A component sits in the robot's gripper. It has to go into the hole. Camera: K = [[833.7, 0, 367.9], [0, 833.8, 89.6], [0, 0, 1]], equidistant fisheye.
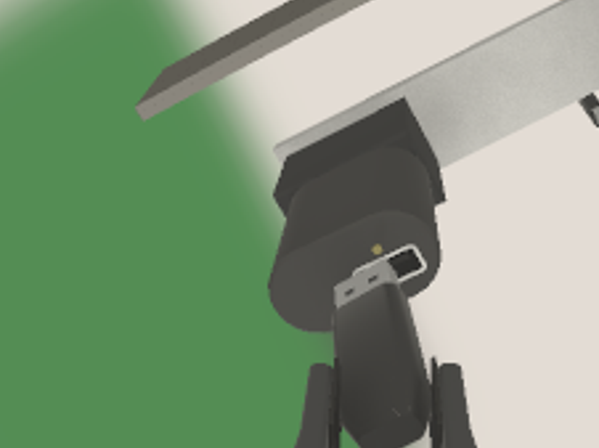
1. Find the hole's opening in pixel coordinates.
(389, 270)
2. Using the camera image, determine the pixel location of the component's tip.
(365, 280)
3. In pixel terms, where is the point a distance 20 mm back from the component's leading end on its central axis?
(374, 332)
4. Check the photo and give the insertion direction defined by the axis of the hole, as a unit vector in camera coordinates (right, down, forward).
[0.02, -0.24, 0.97]
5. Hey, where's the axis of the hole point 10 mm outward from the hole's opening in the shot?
(390, 293)
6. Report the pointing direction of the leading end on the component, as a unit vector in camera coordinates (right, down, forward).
[-0.08, -0.26, 0.96]
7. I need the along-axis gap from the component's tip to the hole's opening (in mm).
1.6
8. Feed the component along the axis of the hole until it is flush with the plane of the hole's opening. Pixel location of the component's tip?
(365, 276)
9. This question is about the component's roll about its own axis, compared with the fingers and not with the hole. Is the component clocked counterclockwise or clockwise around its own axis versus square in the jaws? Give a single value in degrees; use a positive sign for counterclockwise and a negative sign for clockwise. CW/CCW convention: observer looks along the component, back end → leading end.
30
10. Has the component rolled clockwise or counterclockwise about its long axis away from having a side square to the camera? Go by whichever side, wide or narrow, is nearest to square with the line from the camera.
Counterclockwise
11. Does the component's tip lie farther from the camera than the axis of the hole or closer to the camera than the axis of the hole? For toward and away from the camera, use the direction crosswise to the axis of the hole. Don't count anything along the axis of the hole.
Farther
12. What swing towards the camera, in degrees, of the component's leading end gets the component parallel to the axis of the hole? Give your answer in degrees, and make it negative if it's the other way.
-1
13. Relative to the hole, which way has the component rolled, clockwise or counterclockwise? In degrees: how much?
3° counterclockwise
